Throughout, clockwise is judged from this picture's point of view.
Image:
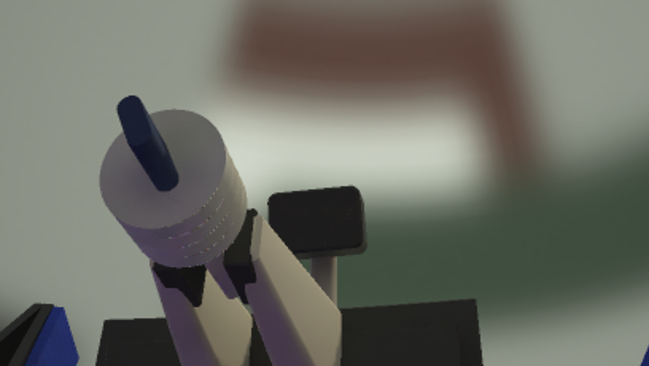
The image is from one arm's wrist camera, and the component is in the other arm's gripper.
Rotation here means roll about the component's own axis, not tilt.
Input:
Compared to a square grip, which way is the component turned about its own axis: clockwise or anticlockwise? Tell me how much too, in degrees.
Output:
Anticlockwise, 25.9 degrees
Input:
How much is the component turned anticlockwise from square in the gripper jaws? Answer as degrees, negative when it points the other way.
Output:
+25.9
